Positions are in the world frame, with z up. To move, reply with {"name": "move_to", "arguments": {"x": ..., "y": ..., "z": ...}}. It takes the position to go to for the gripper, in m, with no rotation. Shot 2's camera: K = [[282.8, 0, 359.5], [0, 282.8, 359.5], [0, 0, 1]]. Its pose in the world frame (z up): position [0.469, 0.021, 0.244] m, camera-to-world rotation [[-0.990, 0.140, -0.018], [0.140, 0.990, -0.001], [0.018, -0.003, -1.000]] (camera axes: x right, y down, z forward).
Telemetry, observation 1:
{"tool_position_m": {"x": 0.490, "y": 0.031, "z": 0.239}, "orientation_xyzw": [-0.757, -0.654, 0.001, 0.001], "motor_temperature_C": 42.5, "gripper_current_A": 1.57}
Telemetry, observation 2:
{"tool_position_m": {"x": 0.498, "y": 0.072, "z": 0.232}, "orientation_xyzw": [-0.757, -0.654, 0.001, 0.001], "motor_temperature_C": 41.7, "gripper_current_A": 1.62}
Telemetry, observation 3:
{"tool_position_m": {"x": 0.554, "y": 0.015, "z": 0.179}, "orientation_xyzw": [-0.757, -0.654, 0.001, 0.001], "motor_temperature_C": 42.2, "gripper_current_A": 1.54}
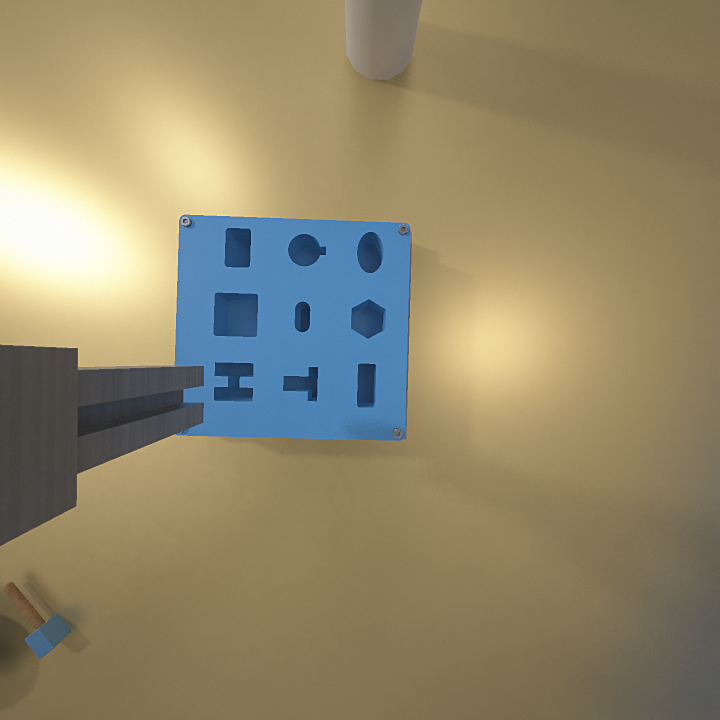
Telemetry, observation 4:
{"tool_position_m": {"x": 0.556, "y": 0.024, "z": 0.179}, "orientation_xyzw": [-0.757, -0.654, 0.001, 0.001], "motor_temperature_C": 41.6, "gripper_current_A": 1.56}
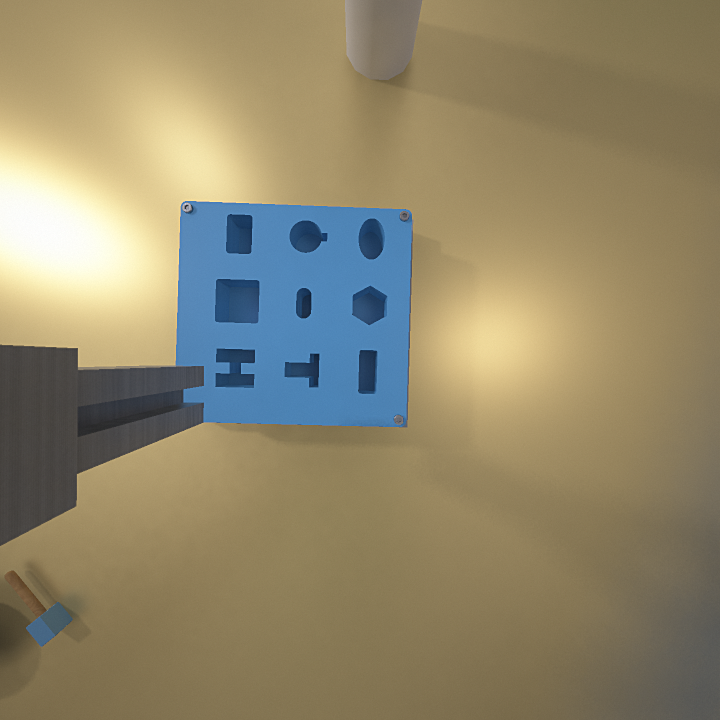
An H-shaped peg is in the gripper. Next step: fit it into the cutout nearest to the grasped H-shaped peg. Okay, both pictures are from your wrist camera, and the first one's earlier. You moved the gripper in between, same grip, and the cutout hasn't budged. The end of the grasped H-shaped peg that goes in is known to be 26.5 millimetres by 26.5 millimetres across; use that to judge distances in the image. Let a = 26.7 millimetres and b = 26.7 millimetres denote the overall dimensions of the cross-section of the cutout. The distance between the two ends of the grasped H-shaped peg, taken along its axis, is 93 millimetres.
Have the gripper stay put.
{"name": "move_to", "arguments": {"x": 0.556, "y": 0.024, "z": 0.179}}

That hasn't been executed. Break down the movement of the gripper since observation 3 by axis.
{"x": 0.002, "y": 0.009, "z": 0.000}

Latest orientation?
[-0.757, -0.654, 0.001, 0.001]
